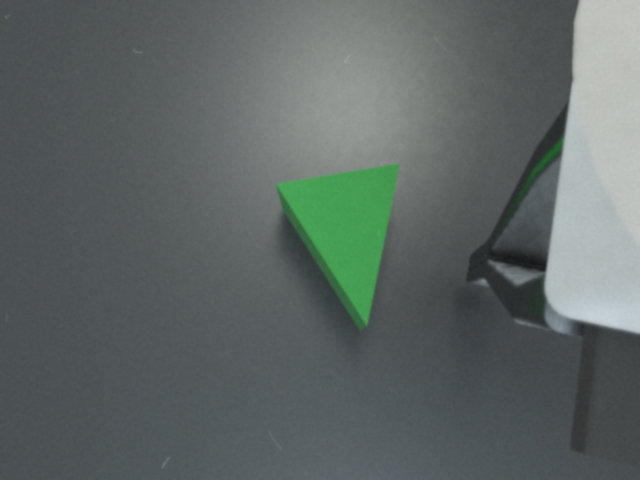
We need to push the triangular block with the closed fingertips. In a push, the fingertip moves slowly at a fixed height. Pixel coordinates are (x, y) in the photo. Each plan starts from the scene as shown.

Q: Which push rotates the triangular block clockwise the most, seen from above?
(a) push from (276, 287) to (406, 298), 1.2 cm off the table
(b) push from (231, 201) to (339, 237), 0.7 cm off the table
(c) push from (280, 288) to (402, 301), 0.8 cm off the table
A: (b)

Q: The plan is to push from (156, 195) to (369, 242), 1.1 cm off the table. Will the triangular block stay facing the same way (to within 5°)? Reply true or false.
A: false

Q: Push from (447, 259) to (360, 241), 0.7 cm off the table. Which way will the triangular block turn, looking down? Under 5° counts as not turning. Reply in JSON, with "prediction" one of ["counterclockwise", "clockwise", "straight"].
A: {"prediction": "straight"}

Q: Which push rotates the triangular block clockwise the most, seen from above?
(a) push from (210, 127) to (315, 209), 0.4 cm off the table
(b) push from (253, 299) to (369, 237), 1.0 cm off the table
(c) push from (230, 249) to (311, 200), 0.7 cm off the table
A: (c)
